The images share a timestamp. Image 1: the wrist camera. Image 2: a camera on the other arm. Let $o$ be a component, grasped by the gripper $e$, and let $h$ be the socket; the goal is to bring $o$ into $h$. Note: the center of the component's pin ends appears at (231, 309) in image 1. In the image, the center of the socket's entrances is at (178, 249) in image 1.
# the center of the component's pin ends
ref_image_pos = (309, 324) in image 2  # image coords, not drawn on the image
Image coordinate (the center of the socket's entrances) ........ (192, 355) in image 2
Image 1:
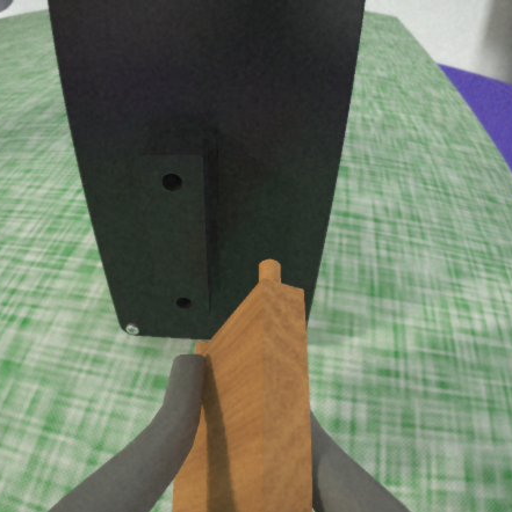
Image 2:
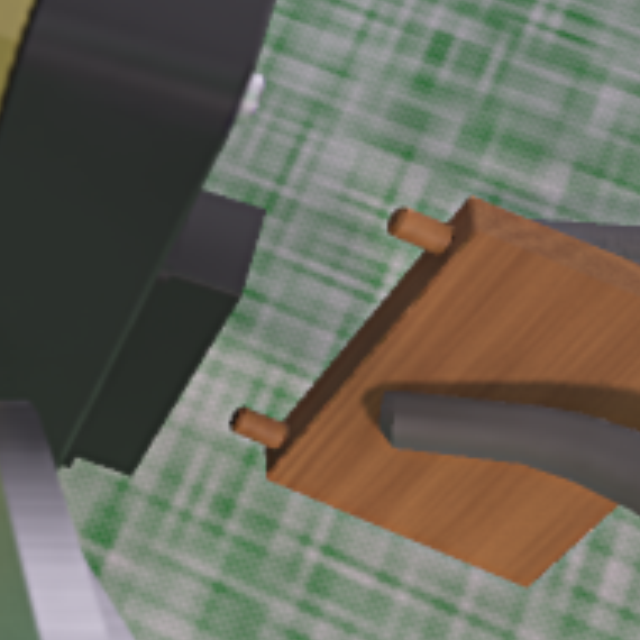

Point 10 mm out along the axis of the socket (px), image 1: (172, 277)
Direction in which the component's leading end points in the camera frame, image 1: [0.02, -0.88, 0.48]
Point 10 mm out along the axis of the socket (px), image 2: (264, 379)
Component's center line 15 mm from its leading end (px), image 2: (406, 364)
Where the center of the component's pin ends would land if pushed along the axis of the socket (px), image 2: (206, 291)
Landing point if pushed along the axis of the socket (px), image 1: (235, 267)
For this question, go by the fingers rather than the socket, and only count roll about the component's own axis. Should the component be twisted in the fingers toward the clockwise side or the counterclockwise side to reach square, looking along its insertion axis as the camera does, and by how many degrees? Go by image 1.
the counterclockwise side, 22 degrees
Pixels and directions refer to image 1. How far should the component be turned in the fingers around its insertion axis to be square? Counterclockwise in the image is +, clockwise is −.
22°
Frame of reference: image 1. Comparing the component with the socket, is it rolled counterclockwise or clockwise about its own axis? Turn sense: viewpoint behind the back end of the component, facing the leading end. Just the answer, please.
Clockwise
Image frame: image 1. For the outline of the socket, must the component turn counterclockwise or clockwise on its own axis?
Counterclockwise
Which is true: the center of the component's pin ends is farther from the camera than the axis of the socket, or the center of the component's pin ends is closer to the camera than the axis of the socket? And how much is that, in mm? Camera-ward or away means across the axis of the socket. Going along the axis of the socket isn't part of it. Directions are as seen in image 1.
3 mm farther
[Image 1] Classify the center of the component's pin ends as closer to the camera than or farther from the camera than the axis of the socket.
Farther
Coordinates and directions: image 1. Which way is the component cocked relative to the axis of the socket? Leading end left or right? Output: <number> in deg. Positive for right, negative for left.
-4
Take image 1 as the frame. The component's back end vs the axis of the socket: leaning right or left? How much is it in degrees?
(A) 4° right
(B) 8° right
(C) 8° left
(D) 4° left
A
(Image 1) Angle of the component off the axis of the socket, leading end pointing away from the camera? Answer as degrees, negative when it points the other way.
-11
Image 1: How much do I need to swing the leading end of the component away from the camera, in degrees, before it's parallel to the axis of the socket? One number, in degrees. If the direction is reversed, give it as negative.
11
